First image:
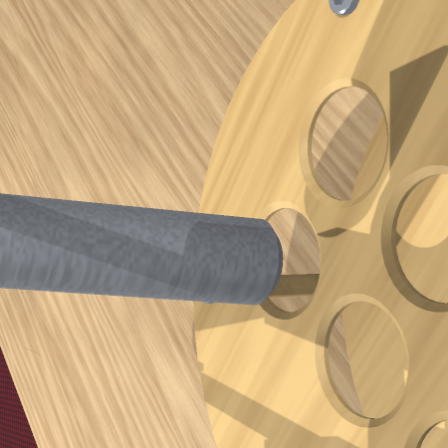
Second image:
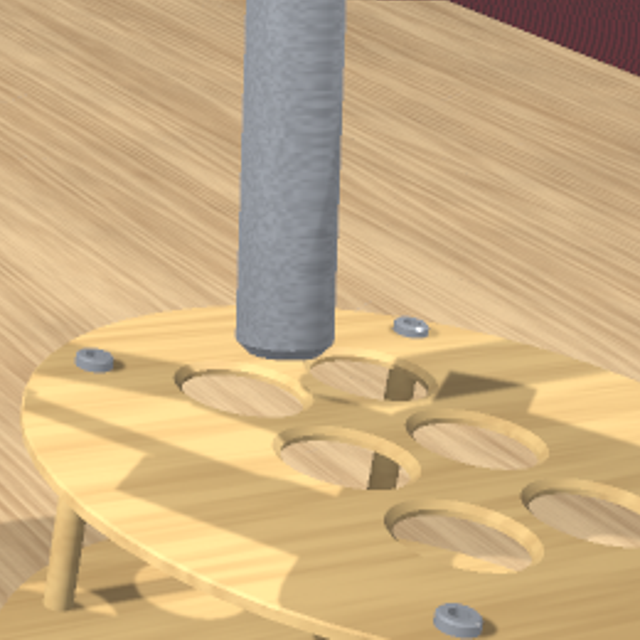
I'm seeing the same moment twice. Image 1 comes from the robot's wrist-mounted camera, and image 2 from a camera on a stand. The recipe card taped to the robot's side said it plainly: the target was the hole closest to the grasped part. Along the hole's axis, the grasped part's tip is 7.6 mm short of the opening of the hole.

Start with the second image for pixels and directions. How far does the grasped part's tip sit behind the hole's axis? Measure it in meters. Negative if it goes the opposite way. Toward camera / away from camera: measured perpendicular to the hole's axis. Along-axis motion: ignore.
-0.0013
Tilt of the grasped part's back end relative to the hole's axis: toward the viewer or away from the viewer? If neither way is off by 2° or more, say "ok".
away
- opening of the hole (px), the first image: (281, 260)
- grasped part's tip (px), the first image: (266, 262)
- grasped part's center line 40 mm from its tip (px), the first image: (52, 245)
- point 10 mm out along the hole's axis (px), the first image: (237, 261)
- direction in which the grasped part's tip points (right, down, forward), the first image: [0.95, 0.08, 0.30]
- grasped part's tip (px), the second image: (284, 352)
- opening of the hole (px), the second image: (243, 388)
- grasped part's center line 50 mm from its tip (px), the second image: (294, 35)
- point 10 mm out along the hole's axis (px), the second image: (253, 329)
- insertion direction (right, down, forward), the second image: [-0.14, 0.96, 0.23]
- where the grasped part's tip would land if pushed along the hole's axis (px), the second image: (276, 397)
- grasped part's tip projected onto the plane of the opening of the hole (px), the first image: (300, 261)
